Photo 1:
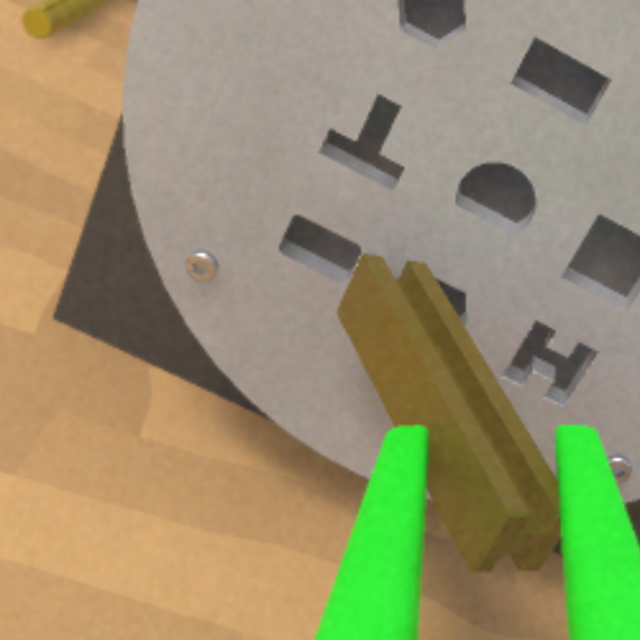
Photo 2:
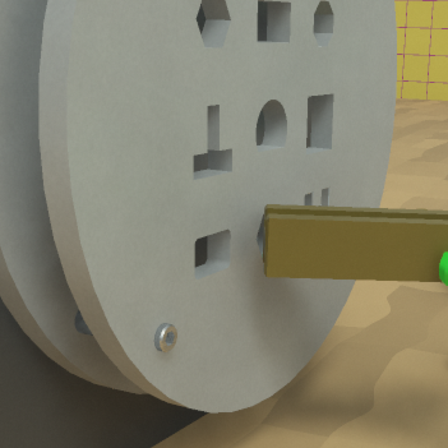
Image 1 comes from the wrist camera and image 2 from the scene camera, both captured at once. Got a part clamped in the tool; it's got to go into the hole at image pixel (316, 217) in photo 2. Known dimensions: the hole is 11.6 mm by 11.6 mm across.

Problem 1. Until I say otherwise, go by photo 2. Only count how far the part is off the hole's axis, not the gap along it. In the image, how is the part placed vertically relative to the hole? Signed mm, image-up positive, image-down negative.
-6.0 mm
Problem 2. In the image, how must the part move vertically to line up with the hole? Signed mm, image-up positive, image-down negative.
+6.0 mm
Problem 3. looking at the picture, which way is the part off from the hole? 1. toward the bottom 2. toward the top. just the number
1
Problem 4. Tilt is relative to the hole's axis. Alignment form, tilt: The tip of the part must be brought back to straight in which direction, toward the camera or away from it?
The tip must be brought back 32° away from the camera.
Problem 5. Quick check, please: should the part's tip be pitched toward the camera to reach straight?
No
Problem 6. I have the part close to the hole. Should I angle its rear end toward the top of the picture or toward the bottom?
Bottom
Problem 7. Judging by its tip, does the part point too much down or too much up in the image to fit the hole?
down
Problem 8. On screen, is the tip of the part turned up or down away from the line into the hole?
down
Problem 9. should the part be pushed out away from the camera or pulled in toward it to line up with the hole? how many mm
pushed out away from the camera, 30.2 mm
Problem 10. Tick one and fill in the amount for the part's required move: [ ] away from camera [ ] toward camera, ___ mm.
Away from camera, 30.2 mm
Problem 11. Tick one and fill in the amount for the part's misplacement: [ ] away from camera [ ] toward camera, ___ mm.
Toward camera, 30.2 mm
